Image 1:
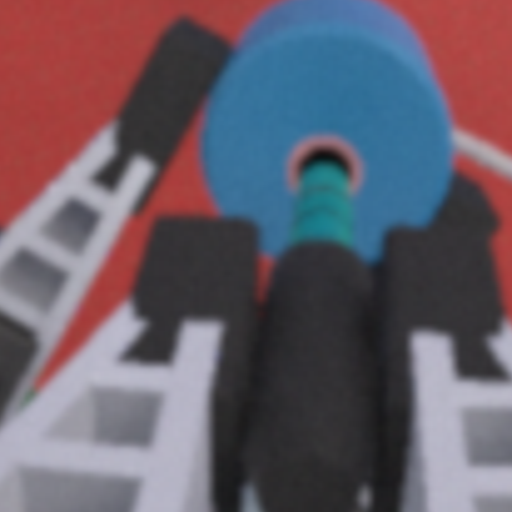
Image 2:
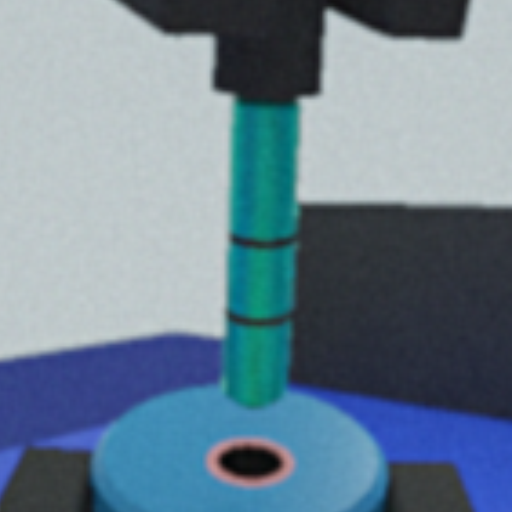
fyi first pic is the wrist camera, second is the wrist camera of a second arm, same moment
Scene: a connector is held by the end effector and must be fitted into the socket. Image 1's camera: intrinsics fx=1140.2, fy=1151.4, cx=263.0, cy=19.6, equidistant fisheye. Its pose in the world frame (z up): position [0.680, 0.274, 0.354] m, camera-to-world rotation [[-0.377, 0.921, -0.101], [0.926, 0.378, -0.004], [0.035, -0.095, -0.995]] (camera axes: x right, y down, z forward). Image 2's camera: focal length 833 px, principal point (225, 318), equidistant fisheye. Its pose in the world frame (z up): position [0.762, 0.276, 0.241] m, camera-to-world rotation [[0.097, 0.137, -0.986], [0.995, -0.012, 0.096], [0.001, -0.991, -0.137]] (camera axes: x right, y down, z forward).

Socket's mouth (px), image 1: (324, 172)
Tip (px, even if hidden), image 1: (323, 190)
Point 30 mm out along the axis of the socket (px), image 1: (319, 259)
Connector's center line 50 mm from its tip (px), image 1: (313, 388)
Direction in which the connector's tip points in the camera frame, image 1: [0.07, -0.15, 0.99]
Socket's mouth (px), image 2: (250, 461)
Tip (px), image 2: (253, 398)
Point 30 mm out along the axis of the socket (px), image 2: (263, 174)
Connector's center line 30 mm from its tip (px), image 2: (266, 91)
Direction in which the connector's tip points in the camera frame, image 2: [-0.03, 0.92, 0.39]
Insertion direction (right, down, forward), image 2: [-0.03, 0.92, 0.39]
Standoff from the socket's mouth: 7.4 mm
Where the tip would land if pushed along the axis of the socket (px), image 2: (250, 461)
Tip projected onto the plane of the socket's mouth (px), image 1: (324, 172)
